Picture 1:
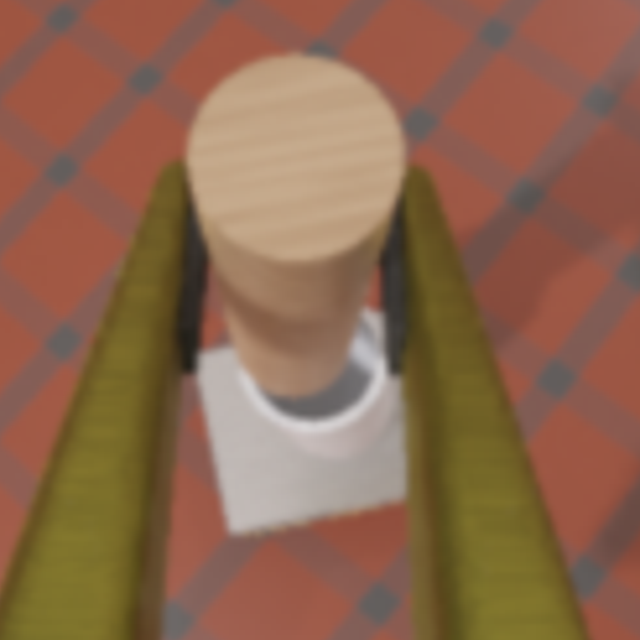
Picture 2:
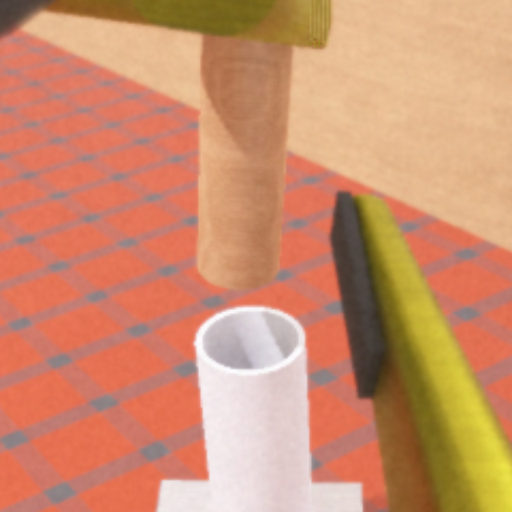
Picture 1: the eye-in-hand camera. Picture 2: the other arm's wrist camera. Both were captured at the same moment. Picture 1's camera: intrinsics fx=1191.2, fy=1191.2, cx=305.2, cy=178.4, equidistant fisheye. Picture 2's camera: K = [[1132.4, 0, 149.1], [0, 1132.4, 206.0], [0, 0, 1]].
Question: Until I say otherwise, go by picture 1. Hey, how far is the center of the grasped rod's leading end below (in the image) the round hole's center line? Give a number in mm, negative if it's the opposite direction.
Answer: 0
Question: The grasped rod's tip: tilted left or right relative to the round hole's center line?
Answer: left
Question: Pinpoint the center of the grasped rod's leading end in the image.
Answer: (292, 338)
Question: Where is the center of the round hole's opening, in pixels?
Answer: (312, 357)
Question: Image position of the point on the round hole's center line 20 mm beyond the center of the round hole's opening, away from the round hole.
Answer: (303, 338)
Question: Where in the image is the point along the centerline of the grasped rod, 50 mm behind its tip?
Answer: (294, 267)
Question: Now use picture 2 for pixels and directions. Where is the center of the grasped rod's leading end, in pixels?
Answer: (238, 265)
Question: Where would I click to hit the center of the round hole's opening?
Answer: (250, 339)
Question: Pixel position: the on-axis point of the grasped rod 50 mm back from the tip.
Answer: (245, 75)
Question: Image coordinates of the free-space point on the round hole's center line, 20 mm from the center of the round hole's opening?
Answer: (245, 273)
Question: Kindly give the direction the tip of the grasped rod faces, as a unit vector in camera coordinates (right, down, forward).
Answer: [0.01, 0.85, 0.53]
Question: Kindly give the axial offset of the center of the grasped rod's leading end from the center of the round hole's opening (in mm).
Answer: 22 mm
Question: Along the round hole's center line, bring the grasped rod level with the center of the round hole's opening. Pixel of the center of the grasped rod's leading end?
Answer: (243, 339)
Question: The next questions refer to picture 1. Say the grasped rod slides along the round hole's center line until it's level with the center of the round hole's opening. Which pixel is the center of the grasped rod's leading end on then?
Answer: (304, 359)
